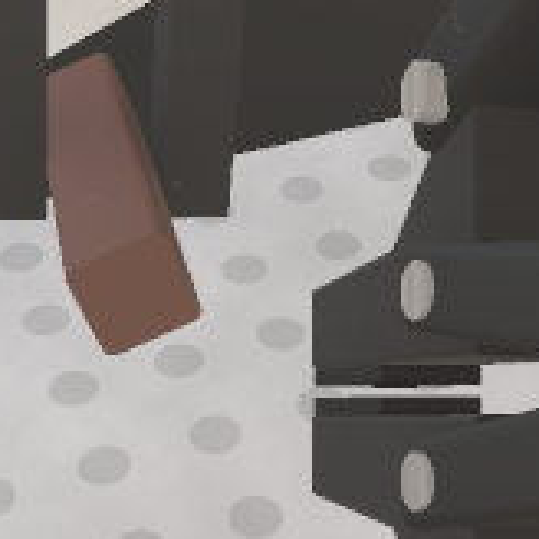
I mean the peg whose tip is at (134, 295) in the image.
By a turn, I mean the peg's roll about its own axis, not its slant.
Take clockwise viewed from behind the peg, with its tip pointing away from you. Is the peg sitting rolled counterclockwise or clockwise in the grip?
clockwise
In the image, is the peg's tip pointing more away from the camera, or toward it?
toward
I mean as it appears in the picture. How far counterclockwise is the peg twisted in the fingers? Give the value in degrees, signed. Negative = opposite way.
26
